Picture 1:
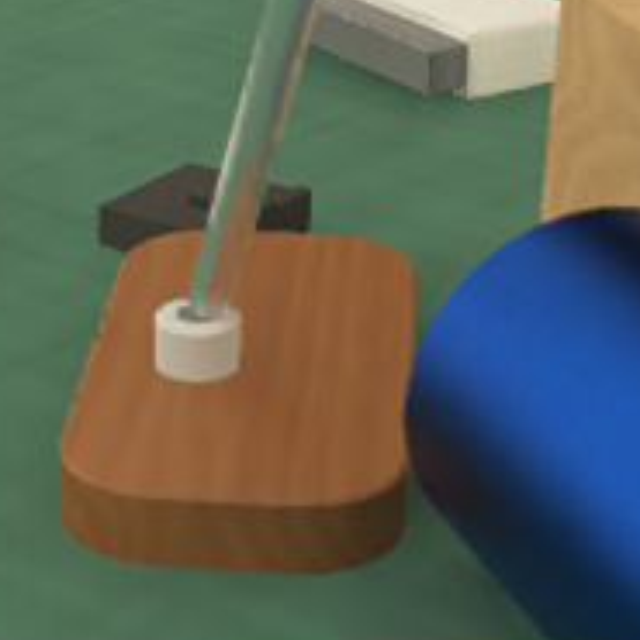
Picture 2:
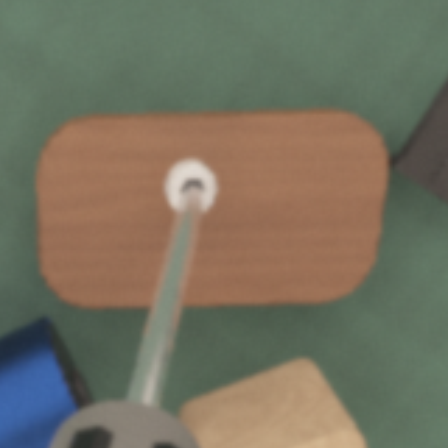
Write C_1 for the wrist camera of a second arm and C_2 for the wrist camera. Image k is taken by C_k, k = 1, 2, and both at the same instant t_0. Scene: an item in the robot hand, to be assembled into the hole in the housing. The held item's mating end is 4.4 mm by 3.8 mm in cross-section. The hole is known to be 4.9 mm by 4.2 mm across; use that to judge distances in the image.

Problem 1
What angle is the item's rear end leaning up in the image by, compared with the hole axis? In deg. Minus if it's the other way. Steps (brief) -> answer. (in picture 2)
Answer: Tip at [193, 198]
50 mm back along its center line: [156, 345]
If it were straight, that would be at [235, 266]
The difference has a component of 84.0 px down in the image
At about 7.25 px/mm, that's 84.0 / 7.25 = 11.6 mm
Its rear end leans asin(11.6 / 50) = 13° that way, so its tip points up in the image
Final answer: -13

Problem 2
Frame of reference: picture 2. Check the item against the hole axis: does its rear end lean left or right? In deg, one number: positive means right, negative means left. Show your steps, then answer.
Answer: Tip at [193, 198]
50 mm back along its center line: [156, 345]
If it were straight, that would be at [235, 266]
The difference has a component of 70.4 px left
At about 7.14 px/mm, that's 70.4 / 7.14 = 9.9 mm
Its rear end leans asin(9.9 / 50) = 11° that way, so its tip points right
Final answer: -11

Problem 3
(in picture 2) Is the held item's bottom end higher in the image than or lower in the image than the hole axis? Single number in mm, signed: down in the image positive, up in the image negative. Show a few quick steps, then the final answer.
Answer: Tip at [193, 198], hole at [192, 191]
Gap along the axis ≈ 0.7 mm
Pushed straight in, it lands at [192, 197]
Its miss has a component of 6.5 px down in the image
Scale that way ≈ 6.19 px/mm
Offset = 6.5 / 6.19 = 1.1 mm
Final answer: 1.1

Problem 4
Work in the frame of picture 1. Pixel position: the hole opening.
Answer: [197, 313]

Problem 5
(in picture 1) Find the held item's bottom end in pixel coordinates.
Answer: [208, 307]

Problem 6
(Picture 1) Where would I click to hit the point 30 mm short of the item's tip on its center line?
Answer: [281, 42]

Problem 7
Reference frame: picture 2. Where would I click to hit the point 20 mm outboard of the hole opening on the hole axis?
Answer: [207, 213]

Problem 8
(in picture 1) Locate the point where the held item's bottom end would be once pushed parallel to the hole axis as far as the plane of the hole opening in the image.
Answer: [208, 313]

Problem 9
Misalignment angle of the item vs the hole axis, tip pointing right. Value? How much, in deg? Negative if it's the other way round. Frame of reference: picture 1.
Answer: -12

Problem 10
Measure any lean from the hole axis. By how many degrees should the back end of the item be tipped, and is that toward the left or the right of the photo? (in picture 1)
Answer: 12°, toward the left.
